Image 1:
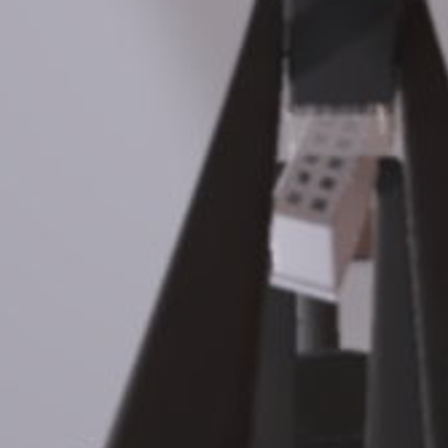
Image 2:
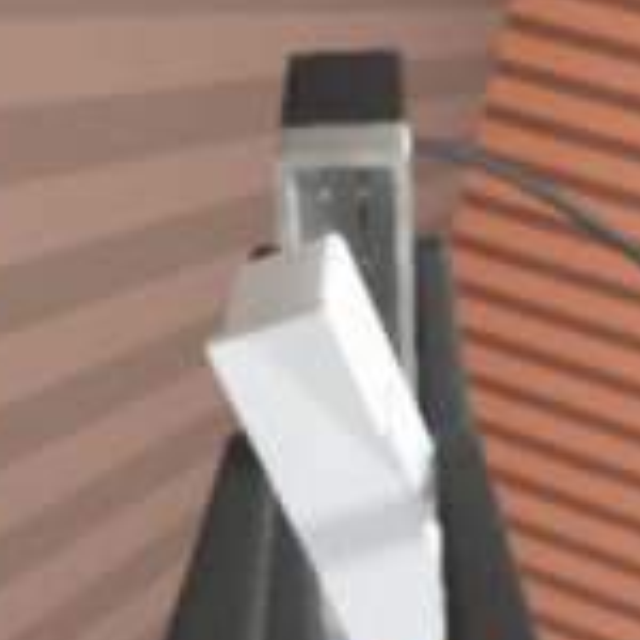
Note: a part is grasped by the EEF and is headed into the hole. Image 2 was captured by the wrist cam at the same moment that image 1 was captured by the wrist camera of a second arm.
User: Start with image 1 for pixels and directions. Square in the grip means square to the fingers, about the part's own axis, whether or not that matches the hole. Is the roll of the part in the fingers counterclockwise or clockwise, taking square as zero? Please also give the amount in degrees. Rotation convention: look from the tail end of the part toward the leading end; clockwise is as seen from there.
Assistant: Counterclockwise, 21.8°

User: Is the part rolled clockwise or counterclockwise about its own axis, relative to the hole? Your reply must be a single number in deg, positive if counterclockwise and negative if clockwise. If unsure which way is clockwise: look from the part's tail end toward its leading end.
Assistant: 19.0

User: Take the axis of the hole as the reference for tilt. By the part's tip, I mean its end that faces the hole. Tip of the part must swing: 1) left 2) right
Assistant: 2

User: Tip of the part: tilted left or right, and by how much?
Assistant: Left by 2.0°
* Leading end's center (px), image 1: [335, 131]
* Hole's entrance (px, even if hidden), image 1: [339, 54]
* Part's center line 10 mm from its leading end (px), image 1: [337, 171]
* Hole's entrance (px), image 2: [349, 318]
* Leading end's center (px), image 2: [354, 399]
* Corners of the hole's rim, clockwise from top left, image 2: [289, 168], [395, 164], [403, 454], [307, 456]
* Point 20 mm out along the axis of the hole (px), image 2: [347, 410]
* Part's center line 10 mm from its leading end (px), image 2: [349, 452]
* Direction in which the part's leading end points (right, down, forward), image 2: [0.06, -0.46, 0.89]
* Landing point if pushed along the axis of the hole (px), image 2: [354, 316]
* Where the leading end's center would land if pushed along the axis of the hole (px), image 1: [335, 54]

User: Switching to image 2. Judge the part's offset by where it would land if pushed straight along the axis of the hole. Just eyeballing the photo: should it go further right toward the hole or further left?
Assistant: It should go further left.

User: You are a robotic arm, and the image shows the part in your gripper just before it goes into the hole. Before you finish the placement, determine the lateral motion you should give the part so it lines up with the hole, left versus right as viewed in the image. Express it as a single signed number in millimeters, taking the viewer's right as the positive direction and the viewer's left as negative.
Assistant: -0.7 mm
